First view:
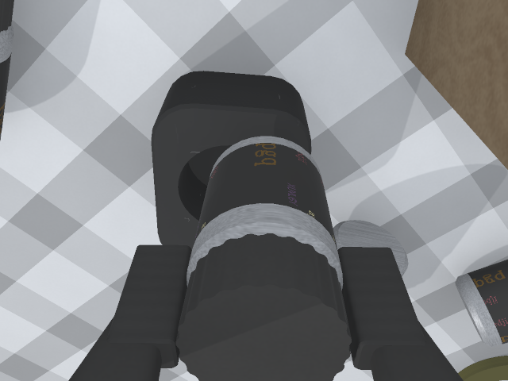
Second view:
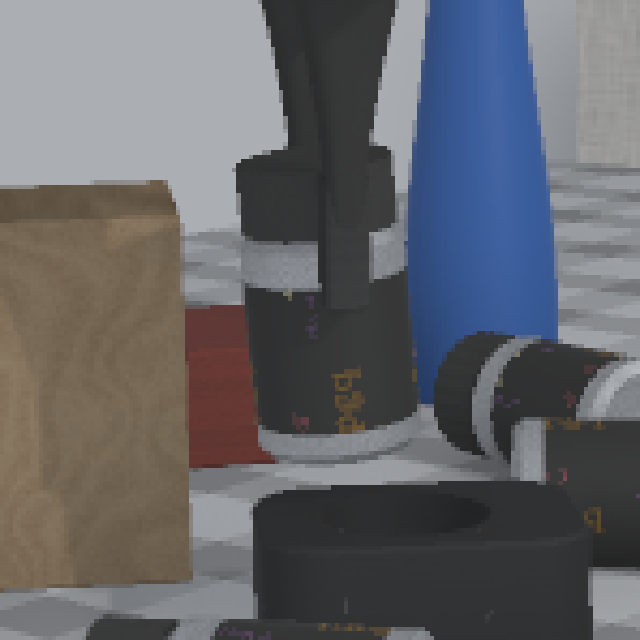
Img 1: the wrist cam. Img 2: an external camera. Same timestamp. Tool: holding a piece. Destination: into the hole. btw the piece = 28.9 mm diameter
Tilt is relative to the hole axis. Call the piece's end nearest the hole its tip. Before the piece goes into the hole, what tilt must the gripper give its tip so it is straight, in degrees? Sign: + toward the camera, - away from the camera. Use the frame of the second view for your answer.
+2°

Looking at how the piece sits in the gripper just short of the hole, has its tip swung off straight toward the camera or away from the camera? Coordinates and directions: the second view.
Its tip has swung 2° away from the camera.

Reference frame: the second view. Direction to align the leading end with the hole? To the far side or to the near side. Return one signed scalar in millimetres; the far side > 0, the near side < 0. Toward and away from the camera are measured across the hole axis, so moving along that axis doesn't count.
-8.4

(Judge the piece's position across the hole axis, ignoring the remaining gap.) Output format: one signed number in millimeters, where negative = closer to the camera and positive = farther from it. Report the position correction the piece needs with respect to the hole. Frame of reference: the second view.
-8.4

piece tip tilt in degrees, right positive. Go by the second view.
4

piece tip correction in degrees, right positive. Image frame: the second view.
-4
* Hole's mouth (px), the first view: (229, 190)
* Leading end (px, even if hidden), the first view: (265, 184)
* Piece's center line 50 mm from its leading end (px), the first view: (263, 340)
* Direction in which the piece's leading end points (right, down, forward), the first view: [0.03, -0.52, 0.85]
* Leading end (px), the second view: (340, 445)
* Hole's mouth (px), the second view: (404, 513)
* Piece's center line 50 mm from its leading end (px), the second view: (314, 167)
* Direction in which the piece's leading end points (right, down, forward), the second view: [0.10, 0.98, 0.18]
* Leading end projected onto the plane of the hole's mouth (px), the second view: (342, 502)
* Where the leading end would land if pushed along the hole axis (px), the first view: (264, 163)

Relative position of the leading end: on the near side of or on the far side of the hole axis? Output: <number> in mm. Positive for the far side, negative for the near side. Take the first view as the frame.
-9.7

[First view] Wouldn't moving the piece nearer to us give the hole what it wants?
No
